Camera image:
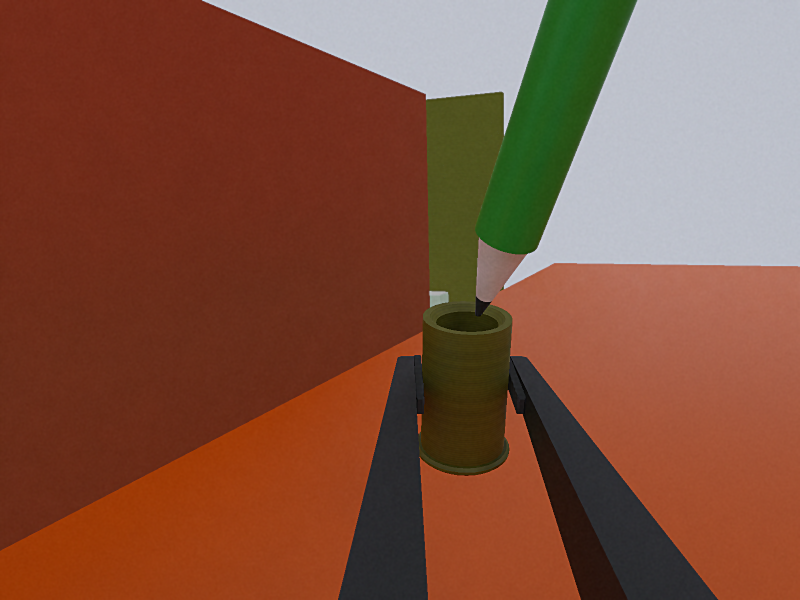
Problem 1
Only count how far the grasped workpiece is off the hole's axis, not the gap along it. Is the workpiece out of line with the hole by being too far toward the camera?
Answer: Yes

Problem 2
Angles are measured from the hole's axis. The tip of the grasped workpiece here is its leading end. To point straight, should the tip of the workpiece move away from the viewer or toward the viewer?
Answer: toward

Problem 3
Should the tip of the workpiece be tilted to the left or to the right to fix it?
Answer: The tip should be tilted to the right.

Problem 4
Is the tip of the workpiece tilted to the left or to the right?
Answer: The tip is tilted to the left.

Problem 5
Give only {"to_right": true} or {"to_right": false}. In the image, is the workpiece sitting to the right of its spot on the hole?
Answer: {"to_right": true}
